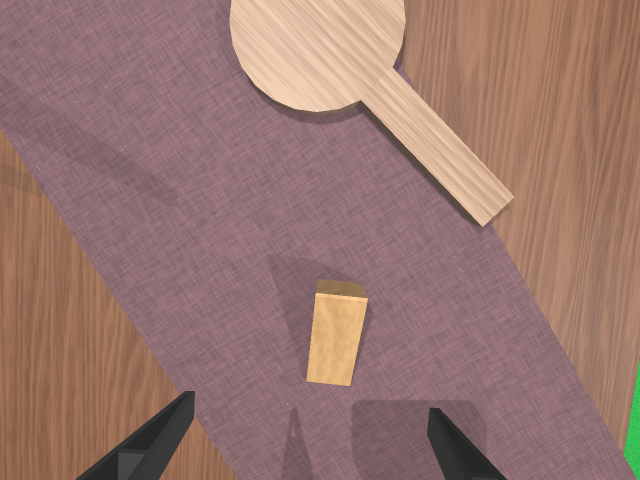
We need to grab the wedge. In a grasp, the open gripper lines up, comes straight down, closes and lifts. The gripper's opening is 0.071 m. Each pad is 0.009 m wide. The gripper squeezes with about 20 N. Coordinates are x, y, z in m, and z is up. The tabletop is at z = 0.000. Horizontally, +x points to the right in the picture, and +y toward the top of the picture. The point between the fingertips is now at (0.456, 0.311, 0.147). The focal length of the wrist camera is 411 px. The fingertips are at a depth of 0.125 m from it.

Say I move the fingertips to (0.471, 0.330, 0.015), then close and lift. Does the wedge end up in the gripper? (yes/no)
no
